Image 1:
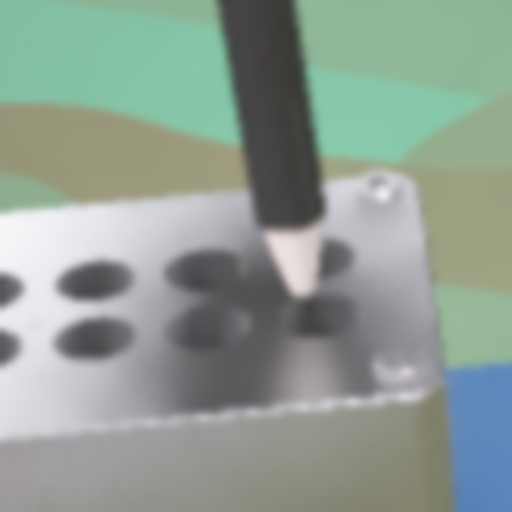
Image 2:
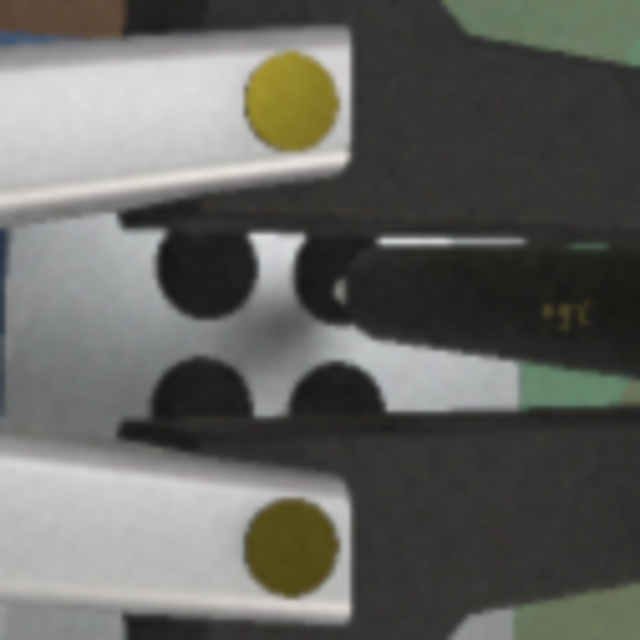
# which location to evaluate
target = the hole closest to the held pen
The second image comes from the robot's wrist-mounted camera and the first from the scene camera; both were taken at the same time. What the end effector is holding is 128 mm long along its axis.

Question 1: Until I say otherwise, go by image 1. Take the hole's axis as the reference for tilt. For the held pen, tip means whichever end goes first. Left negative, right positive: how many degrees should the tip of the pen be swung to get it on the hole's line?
-3°
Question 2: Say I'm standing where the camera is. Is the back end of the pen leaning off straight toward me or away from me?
Toward
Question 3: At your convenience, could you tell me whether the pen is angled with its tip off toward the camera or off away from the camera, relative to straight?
Away
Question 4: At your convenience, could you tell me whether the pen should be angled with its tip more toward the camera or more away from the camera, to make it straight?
Toward
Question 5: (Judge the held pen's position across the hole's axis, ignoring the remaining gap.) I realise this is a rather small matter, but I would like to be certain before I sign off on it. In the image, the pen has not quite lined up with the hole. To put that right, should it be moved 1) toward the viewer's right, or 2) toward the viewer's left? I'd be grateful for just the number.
1
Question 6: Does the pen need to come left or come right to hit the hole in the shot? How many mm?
Right, 2 mm
